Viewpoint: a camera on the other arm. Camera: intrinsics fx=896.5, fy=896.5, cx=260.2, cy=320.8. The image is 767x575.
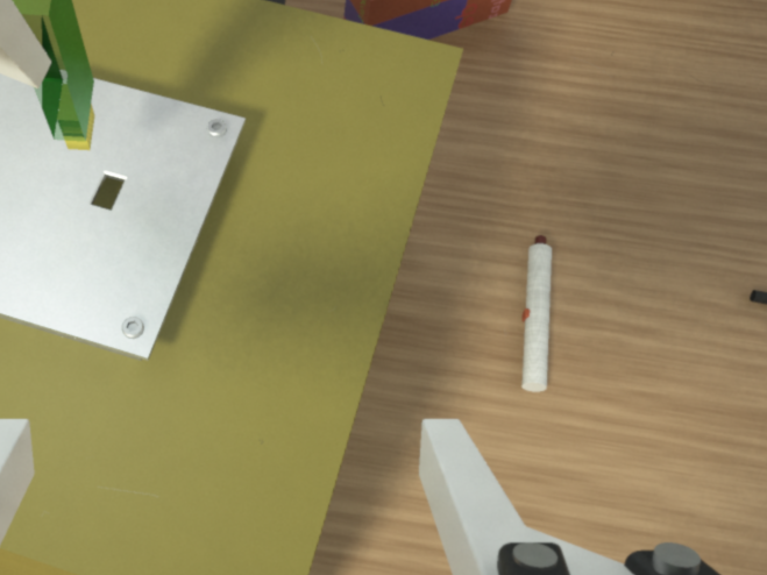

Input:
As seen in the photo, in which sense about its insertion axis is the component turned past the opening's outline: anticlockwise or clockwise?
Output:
anticlockwise
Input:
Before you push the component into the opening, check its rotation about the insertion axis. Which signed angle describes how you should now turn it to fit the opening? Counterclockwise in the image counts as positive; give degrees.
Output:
-15°
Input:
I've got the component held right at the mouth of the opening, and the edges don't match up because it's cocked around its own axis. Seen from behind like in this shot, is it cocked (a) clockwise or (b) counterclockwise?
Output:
b
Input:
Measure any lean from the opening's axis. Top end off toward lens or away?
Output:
toward
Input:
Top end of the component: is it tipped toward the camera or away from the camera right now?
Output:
toward
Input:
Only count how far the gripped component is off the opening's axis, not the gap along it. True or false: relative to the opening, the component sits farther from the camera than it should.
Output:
True
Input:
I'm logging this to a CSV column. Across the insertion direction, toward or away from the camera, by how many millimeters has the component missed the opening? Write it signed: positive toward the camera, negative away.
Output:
-2.4
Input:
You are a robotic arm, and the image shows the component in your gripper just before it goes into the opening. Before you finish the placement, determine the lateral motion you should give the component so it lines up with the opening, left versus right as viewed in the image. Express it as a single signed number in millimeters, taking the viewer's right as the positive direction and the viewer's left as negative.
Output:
+1.9 mm
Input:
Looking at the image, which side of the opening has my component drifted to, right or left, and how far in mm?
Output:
Left, 1.9 mm
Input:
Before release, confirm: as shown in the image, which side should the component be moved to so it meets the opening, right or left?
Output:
Right
